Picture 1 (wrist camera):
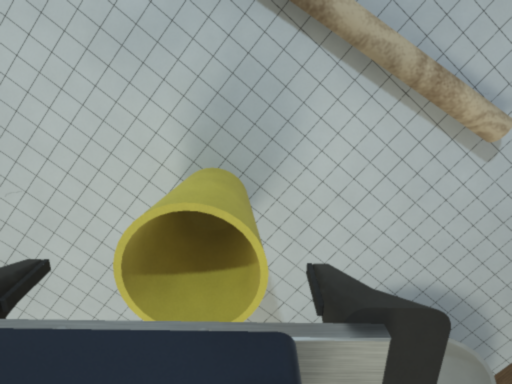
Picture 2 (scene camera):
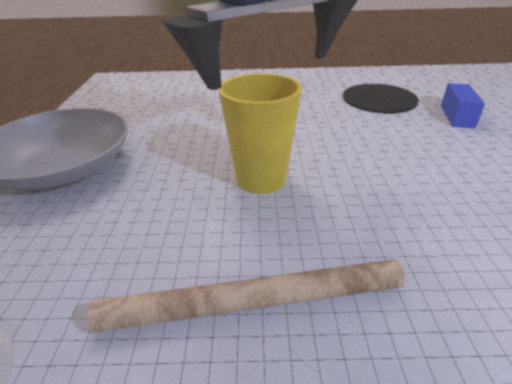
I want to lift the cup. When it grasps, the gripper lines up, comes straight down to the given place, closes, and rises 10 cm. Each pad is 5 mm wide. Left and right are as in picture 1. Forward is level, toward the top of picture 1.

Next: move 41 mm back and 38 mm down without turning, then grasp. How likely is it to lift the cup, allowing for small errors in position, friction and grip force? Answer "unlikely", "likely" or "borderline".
unlikely

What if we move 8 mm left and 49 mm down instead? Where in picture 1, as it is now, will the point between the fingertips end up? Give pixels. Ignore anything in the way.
(183, 215)

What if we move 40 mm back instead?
(186, 347)
